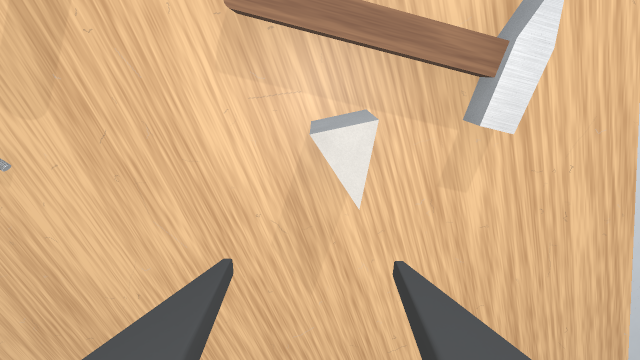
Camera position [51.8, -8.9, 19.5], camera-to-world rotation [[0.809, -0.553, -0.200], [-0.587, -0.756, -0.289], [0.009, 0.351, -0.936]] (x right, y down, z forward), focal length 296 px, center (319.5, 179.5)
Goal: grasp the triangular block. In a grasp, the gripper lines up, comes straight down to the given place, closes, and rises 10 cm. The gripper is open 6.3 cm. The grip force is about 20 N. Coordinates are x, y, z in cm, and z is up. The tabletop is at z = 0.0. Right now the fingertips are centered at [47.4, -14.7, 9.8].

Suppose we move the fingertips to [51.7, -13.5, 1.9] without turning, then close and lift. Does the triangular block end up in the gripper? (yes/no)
yes

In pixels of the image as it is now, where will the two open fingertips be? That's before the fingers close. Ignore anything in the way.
[307, 135] and [412, 137]

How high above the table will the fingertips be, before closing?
1.9 cm

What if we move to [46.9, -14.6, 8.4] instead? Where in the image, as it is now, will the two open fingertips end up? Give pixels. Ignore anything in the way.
[232, 251] and [375, 253]

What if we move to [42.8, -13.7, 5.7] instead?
[177, 247] and [294, 249]

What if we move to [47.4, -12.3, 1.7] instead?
[241, 159] and [342, 161]
